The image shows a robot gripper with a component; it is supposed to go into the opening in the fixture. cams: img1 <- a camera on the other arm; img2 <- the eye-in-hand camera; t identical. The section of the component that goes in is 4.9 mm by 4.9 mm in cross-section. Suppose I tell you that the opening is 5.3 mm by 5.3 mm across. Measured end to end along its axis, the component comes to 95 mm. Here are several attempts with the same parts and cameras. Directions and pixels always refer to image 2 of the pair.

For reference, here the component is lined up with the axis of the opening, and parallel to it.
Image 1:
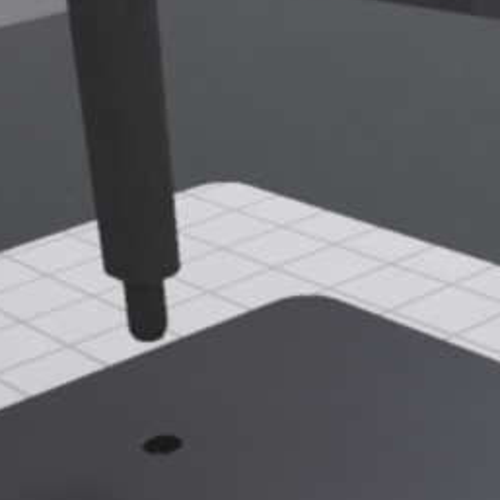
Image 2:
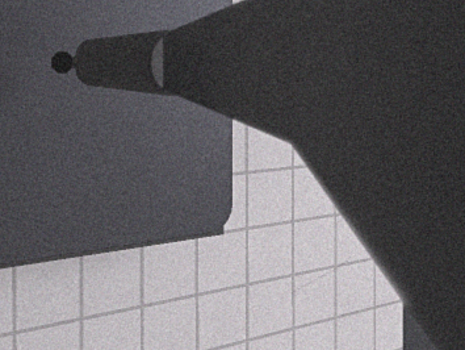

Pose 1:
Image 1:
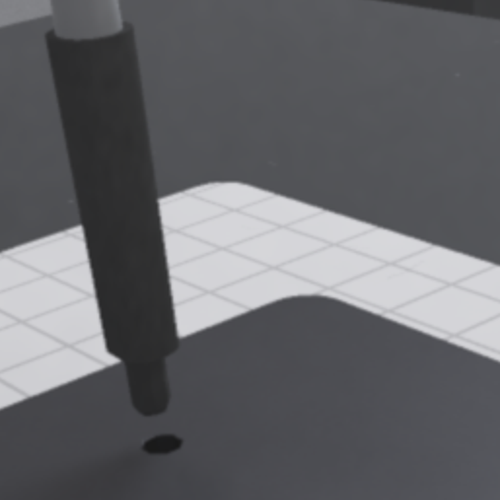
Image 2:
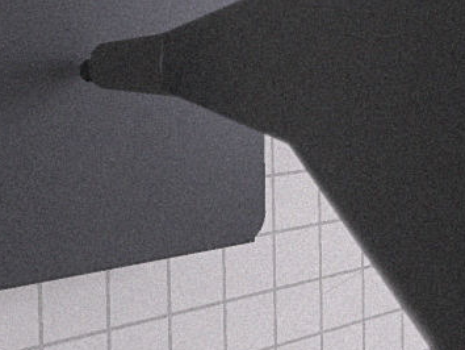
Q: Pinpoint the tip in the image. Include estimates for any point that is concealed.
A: (97, 66)

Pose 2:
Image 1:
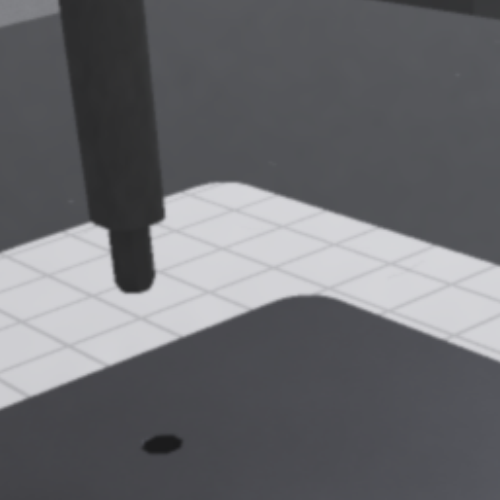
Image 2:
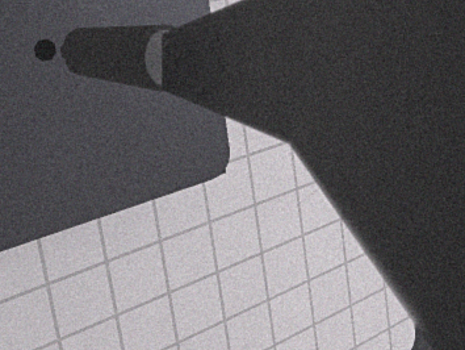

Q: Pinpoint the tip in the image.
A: (69, 50)

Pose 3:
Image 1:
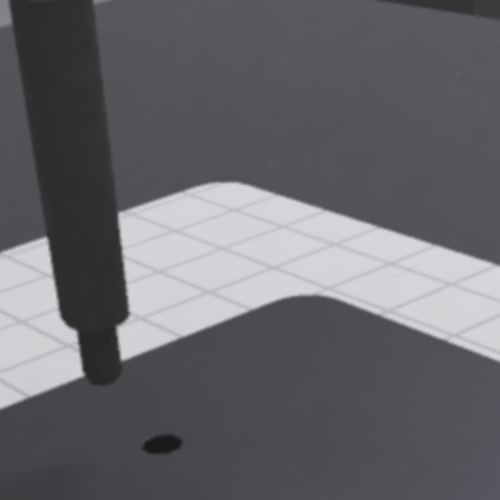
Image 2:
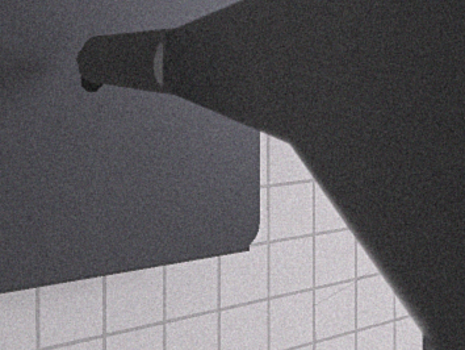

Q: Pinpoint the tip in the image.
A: (85, 59)

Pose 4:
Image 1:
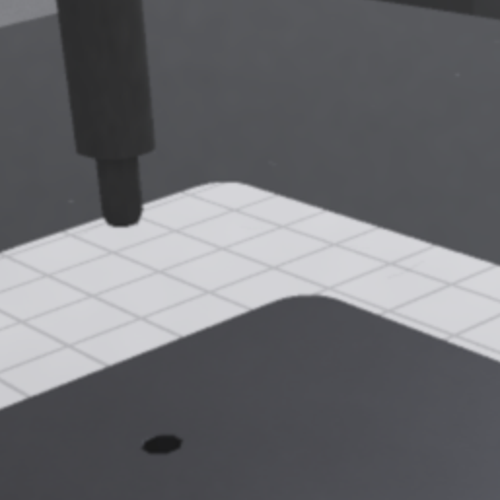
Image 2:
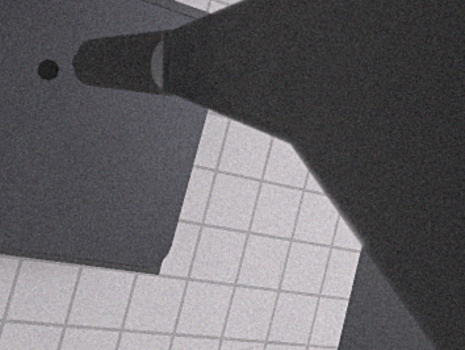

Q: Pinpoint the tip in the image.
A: (81, 62)
